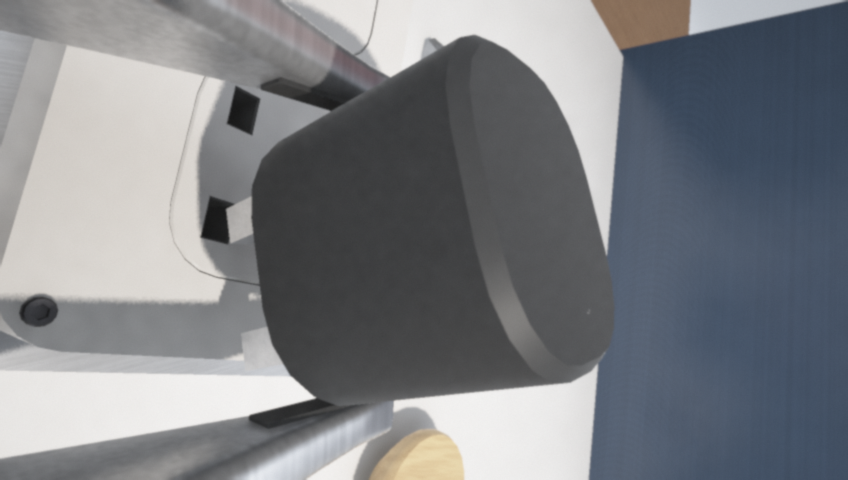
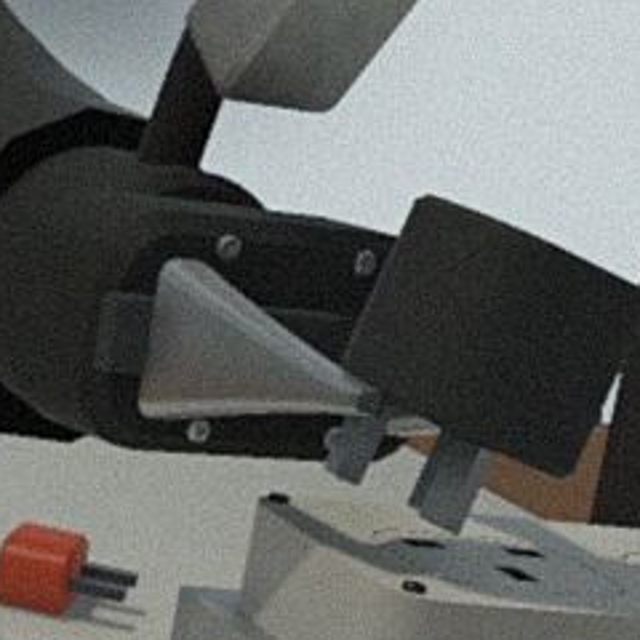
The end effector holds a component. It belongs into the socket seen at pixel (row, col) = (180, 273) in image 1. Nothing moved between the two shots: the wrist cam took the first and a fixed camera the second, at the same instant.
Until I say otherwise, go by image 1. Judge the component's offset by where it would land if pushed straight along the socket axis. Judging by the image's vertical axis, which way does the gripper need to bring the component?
Up
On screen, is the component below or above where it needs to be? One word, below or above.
below
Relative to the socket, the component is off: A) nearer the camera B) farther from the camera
A
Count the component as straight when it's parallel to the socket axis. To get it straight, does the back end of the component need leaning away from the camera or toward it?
Toward the camera
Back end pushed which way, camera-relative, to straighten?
Toward the camera.
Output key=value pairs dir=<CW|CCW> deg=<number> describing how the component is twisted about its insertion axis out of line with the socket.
dir=CCW deg=11
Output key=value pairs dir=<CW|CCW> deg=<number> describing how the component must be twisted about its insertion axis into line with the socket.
dir=CW deg=11
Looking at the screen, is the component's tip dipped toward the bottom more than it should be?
Yes
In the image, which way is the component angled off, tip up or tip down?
Tip down
